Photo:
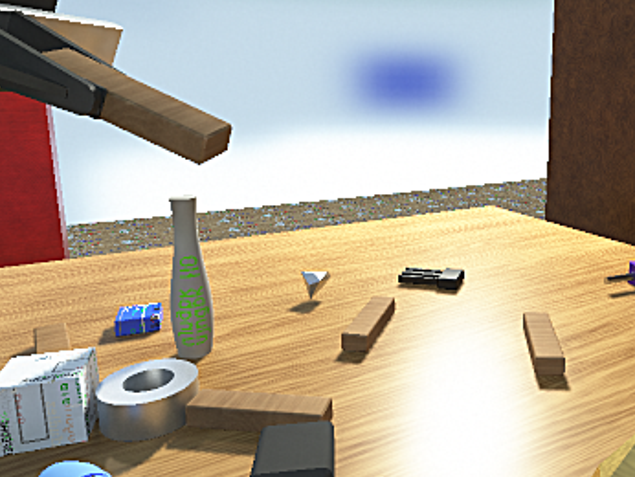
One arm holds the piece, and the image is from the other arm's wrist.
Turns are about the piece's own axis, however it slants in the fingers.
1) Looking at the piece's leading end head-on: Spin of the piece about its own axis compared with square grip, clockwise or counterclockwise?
Counterclockwise
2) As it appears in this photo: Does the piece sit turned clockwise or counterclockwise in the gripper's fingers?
Counterclockwise
